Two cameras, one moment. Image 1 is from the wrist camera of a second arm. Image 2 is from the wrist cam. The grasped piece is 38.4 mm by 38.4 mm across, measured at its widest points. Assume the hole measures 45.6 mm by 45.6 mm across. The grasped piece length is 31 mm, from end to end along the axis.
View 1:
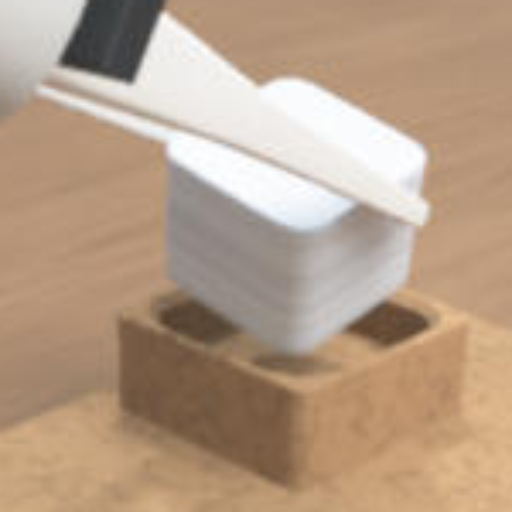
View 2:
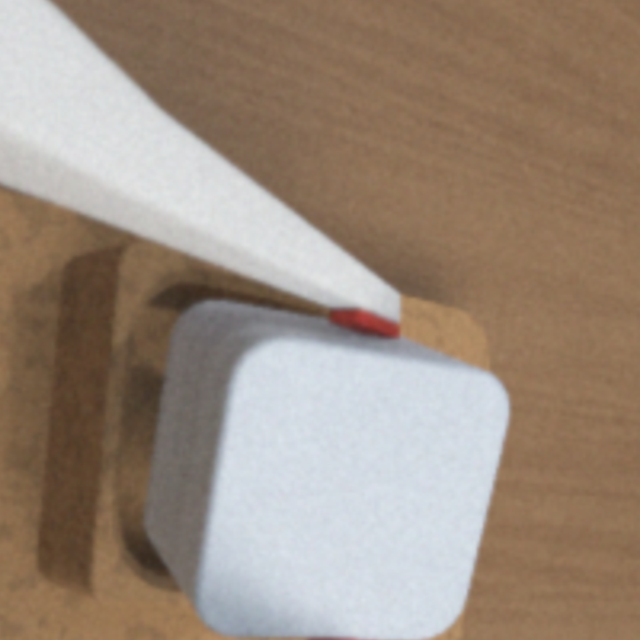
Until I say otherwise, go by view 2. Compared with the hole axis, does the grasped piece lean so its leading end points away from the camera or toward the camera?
away
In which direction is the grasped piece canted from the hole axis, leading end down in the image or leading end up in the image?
up
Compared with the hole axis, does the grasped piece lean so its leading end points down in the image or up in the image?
up
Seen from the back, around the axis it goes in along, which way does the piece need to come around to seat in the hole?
Clockwise
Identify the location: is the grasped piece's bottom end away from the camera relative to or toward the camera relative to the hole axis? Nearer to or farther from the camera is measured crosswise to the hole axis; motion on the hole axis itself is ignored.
toward
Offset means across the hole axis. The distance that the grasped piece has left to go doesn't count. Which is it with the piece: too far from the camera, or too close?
Too close to the camera, 3.0 mm.
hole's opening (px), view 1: [294, 311]
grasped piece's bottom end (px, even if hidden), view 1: [285, 272]
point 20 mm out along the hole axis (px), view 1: [297, 220]
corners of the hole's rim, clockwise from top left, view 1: [137, 310], [288, 255], [449, 315], [301, 379]
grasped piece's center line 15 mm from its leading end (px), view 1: [291, 215]
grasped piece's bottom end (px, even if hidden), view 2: [283, 440]
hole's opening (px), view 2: [266, 440]
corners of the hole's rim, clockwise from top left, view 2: [147, 268], [391, 325], [365, 582], [118, 578]
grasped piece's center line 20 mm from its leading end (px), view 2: [329, 478]
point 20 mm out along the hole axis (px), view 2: [339, 445]
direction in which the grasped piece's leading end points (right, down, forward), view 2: [-0.46, -0.32, 0.83]
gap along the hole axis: 9.5 mm
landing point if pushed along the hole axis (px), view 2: [250, 438]
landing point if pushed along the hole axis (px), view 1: [284, 315]
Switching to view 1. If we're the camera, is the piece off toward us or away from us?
toward us
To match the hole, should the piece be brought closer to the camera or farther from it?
Farther
